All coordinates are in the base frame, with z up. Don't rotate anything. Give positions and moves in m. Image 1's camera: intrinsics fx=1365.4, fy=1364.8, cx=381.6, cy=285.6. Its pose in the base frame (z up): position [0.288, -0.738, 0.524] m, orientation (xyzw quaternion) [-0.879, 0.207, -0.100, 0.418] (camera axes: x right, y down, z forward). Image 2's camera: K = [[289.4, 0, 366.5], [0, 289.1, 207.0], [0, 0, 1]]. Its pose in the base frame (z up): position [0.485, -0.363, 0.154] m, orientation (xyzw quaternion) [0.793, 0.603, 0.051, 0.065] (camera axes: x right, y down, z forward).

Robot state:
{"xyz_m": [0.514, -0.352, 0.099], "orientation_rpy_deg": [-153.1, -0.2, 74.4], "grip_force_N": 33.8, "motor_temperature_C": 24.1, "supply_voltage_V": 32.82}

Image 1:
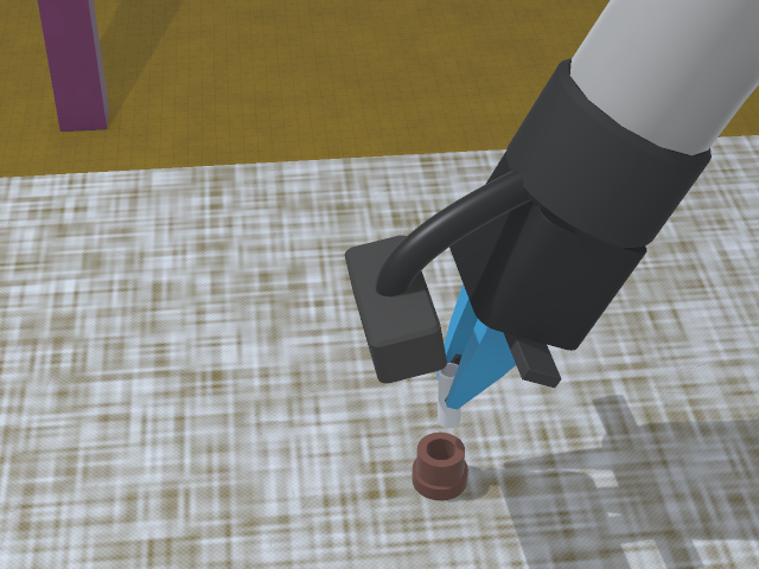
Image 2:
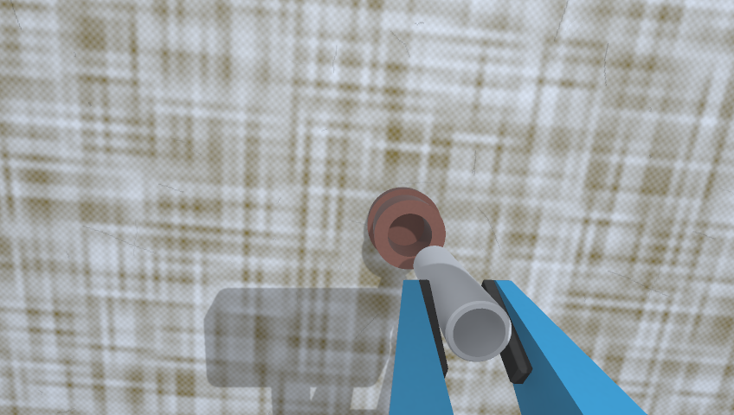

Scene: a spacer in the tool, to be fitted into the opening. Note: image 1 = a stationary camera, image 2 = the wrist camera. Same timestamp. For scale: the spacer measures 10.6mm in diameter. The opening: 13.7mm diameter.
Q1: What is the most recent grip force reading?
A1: 33.8 N
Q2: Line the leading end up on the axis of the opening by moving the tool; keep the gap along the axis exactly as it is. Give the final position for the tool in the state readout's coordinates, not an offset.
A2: [0.509, -0.355, 0.099]
